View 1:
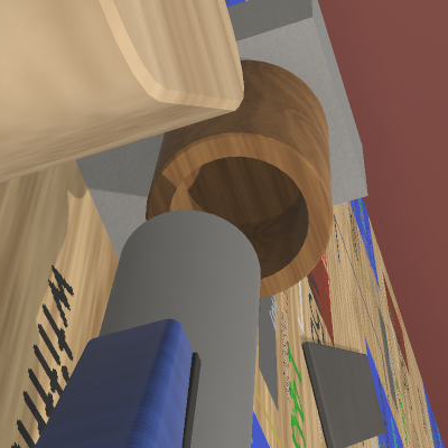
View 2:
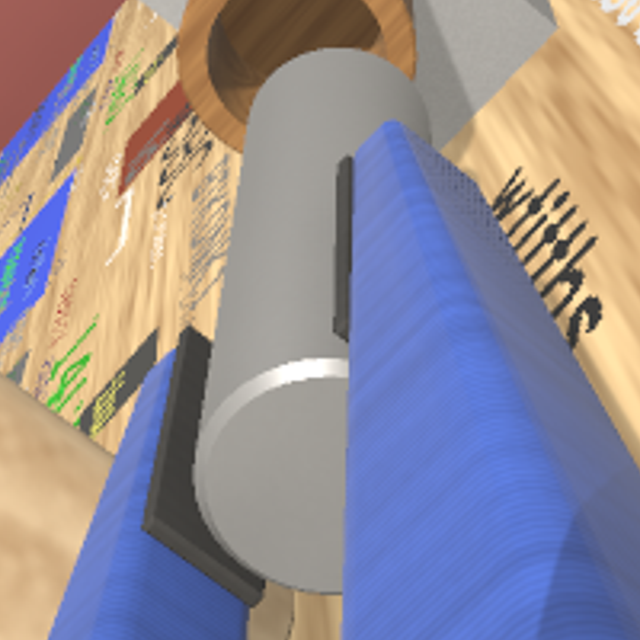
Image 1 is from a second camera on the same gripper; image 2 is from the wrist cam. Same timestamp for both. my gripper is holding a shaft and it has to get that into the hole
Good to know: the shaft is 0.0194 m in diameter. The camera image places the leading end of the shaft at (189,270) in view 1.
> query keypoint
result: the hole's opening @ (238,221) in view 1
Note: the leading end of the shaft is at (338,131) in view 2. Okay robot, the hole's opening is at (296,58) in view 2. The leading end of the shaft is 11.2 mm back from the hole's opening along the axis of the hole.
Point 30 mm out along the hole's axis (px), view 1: (227,332)
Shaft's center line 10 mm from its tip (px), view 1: (183,308)
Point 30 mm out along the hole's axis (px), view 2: (284,163)
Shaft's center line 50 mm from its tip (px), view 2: (333,366)
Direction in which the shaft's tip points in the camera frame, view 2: [0.05, -0.36, 0.93]
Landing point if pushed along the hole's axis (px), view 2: (340,94)
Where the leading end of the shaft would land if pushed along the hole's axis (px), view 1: (196,232)
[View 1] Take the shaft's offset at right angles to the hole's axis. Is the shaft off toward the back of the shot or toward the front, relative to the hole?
Toward the back
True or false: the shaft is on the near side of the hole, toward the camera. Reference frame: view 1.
False
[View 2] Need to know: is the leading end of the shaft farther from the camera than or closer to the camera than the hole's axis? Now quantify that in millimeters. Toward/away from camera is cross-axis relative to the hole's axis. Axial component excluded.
Farther, 3.9 mm
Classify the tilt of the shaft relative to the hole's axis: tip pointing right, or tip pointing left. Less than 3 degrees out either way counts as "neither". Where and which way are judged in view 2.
neither
